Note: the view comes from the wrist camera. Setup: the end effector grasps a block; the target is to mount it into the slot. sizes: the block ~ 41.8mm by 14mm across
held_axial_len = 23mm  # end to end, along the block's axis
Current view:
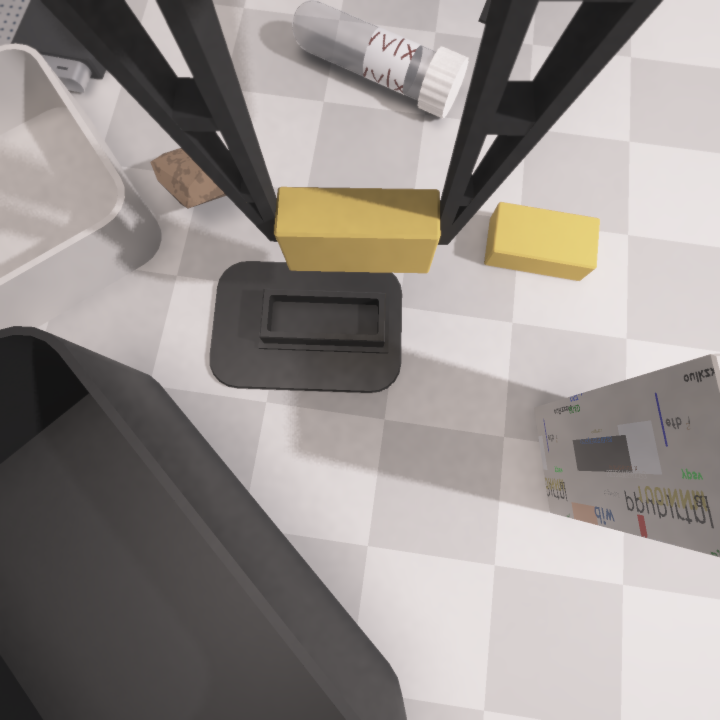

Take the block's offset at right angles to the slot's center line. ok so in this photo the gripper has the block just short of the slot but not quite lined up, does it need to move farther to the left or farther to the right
farther to the left
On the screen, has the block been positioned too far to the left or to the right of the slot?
It has been positioned too far to the right.
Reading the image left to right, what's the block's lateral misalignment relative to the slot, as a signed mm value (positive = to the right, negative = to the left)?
+14.1 mm
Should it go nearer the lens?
Yes
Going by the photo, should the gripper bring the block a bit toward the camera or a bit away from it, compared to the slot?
A bit toward the camera, 5.4 mm.
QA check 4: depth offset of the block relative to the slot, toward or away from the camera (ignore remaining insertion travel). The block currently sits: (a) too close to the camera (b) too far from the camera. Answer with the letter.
b
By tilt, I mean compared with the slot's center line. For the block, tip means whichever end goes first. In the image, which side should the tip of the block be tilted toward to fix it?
Left
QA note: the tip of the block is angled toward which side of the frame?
Right
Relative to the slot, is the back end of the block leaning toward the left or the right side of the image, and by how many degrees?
Toward the left side, 2 degrees
